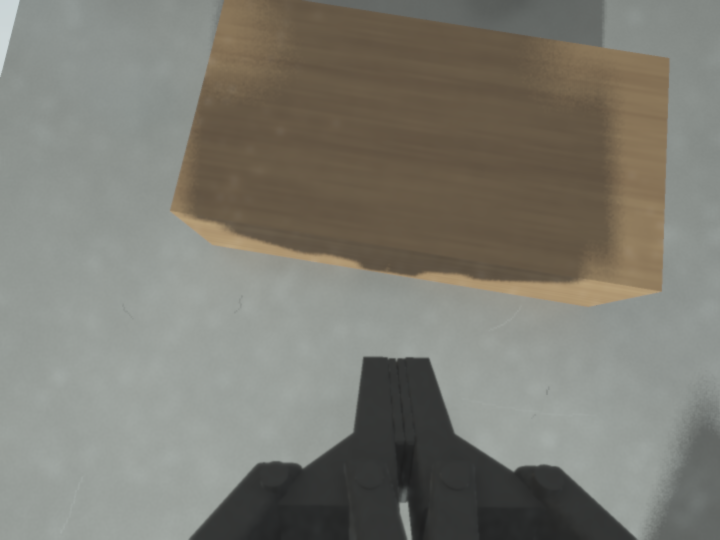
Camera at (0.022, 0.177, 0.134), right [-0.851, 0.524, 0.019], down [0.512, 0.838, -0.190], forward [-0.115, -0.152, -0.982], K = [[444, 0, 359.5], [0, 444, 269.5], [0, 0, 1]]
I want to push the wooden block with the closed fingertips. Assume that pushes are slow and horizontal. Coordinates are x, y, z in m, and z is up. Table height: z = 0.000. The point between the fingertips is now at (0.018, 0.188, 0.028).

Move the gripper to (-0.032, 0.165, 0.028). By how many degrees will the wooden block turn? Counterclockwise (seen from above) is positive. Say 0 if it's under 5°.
22

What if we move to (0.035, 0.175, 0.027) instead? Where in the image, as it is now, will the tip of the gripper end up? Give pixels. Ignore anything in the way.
(302, 378)
